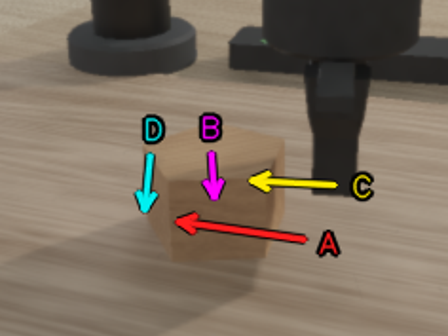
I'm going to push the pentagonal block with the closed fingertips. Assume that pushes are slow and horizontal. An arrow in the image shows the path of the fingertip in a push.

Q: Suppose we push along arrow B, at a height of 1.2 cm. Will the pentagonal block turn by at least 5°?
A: No.
